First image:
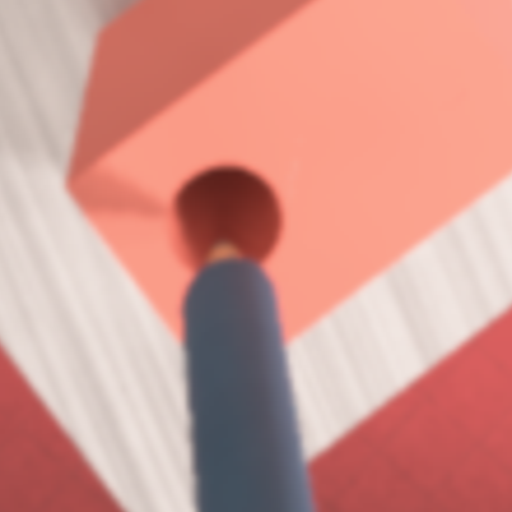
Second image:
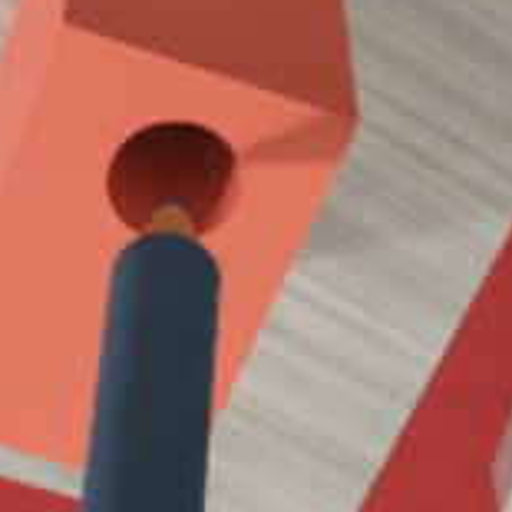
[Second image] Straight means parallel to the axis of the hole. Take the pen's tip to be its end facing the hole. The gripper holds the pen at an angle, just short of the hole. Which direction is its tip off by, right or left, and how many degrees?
Right, 3 degrees
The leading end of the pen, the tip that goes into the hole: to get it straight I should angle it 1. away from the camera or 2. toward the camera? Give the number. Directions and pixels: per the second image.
1
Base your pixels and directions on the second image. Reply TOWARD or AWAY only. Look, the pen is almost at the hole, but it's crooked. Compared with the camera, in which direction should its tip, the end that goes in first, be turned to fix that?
AWAY
